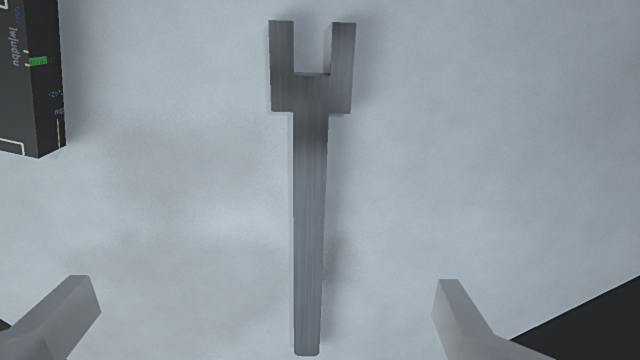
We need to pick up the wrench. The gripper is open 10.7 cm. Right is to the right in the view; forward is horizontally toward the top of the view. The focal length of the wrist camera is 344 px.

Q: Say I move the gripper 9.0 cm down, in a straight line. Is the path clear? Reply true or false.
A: false

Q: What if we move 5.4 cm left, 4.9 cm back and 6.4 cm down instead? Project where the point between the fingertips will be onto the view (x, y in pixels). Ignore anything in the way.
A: (189, 280)

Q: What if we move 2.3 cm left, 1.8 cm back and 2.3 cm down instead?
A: (219, 288)

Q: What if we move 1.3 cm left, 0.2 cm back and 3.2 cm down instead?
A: (244, 242)
